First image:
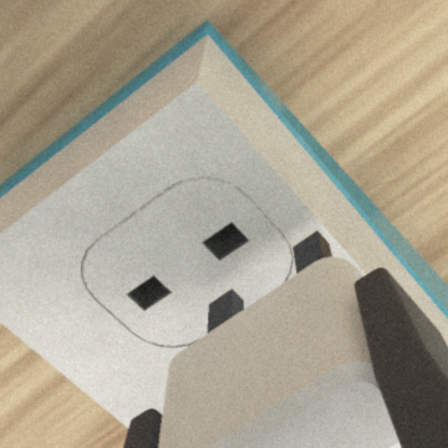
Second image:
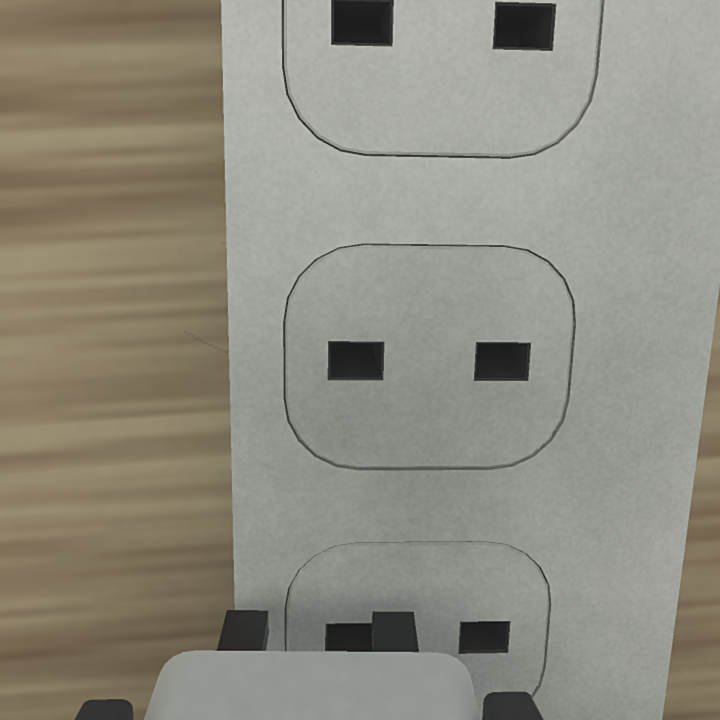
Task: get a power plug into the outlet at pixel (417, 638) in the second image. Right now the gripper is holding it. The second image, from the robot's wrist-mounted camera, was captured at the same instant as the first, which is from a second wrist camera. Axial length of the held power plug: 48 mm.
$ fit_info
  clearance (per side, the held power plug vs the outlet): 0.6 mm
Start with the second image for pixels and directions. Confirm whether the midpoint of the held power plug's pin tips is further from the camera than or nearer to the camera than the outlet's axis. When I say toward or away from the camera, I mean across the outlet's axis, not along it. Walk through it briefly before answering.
The second image: tip at (320, 620), outlet at (417, 638)
The first image: tip at (267, 272), outlet at (186, 268)
Let g be the gap along the axis, d the offset away from the second image's camera, and s the offset to the right in the second image
s ≈ -15.0 mm
In the second image it looks -5.4 mm out along the axis: 0.56 g + 0.83 d + 0.08 s = -5.4
In the first image it looks -1.3 mm out along the axis: 0.59 g - 0.46 d + 0.66 s = -1.3
Solving: g = 7.0 mm, d = -9.8 mm
Final answer: Nearer
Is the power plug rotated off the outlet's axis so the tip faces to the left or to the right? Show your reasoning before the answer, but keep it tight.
Tip at (320, 620)
20 mm back along its center line: (315, 705)
If it were straight, that would be at (321, 705)
The difference has a component of 6.2 px to the left
At about 7.69 px/mm, that's 6.2 / 7.69 = 0.8 mm
Its back end leans asin(0.8 / 20) = 2° that way, so its tip points to the right
Final answer: Right
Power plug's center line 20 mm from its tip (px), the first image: (273, 337)
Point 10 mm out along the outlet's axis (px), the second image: (425, 675)
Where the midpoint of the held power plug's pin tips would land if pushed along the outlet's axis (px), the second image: (320, 596)
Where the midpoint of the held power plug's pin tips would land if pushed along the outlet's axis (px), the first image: (267, 253)
